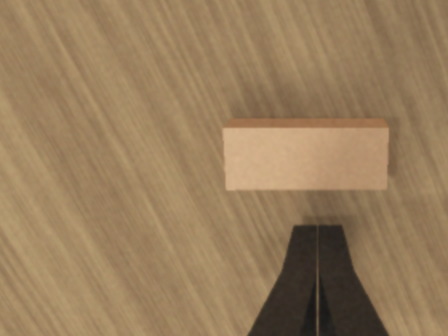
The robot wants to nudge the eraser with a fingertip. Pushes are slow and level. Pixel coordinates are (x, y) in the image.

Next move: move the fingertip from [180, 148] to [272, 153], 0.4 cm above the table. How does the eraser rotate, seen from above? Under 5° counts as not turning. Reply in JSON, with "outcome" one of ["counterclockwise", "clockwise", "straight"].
{"outcome": "straight"}
